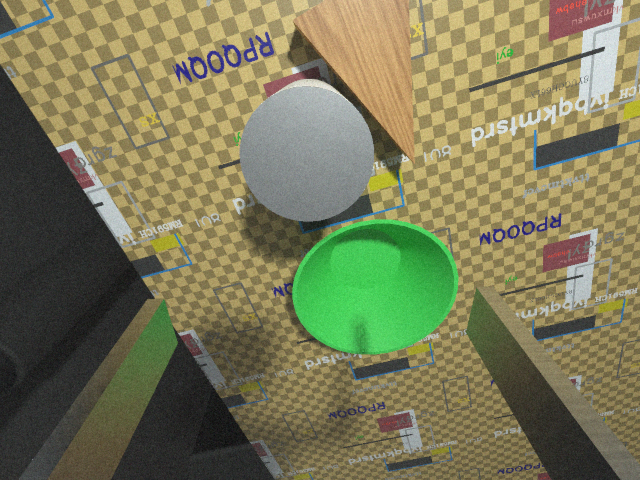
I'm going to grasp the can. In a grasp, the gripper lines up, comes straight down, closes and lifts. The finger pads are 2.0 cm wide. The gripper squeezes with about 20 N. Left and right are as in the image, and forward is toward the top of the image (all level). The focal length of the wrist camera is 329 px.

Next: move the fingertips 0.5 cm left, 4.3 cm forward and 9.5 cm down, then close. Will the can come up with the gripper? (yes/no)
yes

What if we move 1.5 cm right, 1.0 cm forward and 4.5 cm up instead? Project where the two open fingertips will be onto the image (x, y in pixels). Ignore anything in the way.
(155, 422) and (637, 404)

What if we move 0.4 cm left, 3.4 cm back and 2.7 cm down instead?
(201, 336) and (422, 327)
